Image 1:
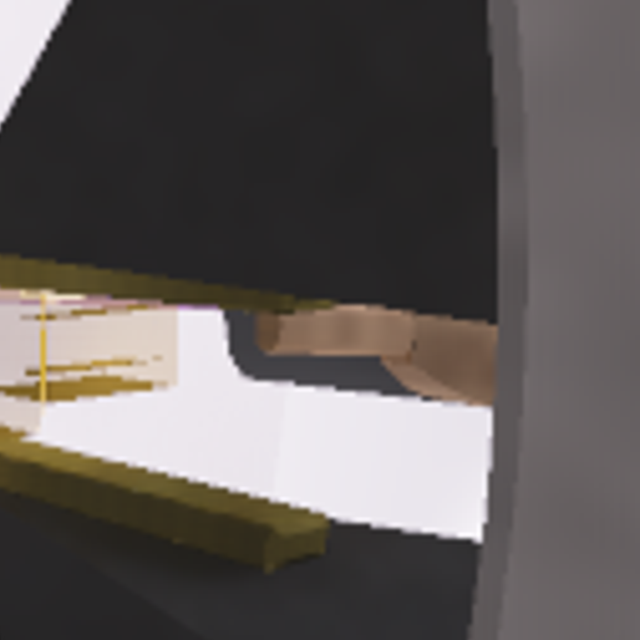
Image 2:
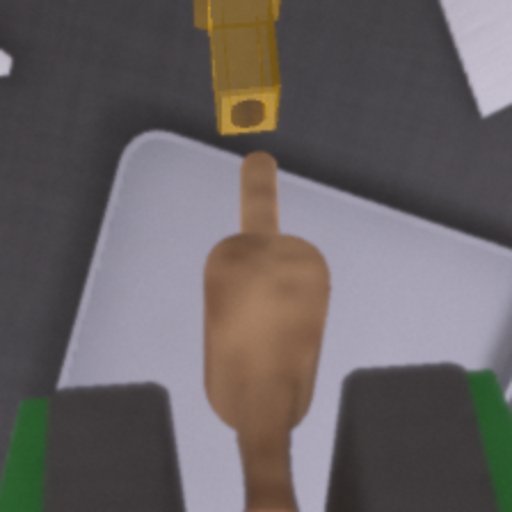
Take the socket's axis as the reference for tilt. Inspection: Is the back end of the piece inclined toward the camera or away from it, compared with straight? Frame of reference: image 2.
The back end is inclined 25° toward the camera.
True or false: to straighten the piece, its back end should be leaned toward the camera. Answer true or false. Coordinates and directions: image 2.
false
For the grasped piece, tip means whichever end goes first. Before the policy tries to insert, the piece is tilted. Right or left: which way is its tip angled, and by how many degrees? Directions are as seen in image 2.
Right, 2 degrees
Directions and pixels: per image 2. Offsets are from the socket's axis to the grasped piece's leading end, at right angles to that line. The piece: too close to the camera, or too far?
Too close
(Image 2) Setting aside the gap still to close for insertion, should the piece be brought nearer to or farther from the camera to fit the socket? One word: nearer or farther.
farther
